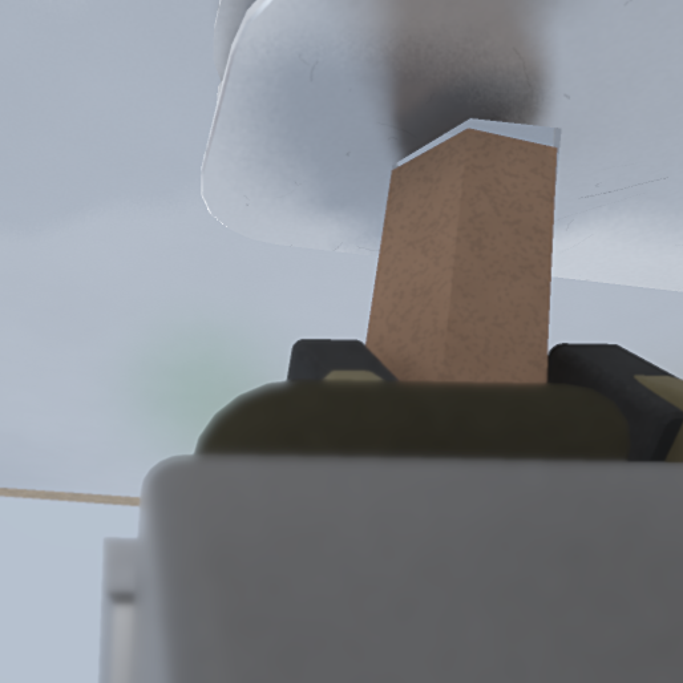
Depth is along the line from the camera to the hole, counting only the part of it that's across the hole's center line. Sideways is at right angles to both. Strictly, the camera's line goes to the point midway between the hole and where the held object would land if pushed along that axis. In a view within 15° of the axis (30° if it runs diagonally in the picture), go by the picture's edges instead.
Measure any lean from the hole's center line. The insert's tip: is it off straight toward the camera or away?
Away, by 6°.
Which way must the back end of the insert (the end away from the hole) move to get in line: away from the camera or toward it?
Away from the camera
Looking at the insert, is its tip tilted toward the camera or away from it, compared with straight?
away
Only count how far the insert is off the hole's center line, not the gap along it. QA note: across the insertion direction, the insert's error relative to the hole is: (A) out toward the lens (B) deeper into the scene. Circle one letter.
A
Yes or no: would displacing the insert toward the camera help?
No
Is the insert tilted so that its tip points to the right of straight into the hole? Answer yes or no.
yes
